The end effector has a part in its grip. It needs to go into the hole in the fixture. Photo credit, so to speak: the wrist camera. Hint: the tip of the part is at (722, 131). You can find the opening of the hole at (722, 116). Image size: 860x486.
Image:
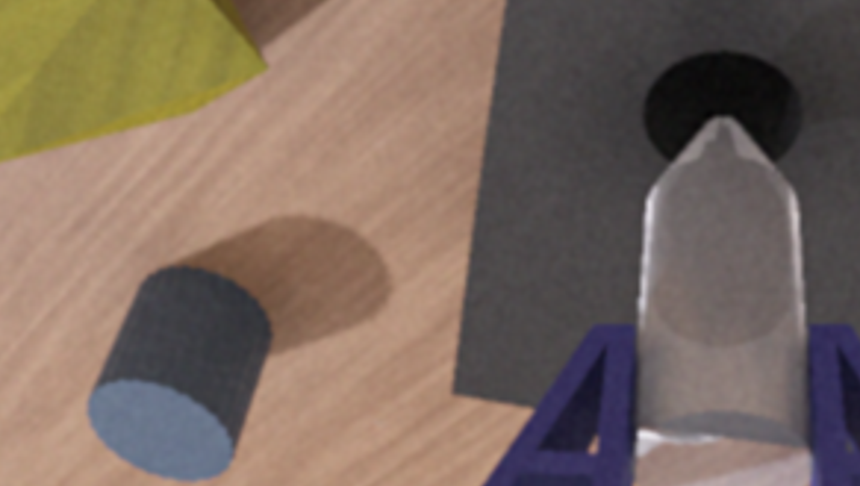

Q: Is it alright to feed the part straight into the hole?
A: Yes. It's lined up and straight, so guide it straight in.
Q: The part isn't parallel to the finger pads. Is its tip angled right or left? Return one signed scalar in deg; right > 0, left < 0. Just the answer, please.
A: 0
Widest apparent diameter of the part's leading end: 35 px
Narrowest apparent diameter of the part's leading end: 27 px
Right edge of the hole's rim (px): (802, 116)
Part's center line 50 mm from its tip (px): (721, 437)
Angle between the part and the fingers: 0°
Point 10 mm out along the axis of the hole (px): (722, 166)
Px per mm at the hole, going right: 7.8
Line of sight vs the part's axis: 38°
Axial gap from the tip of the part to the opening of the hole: 2 mm
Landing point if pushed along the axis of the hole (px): (722, 122)
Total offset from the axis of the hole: 1 mm
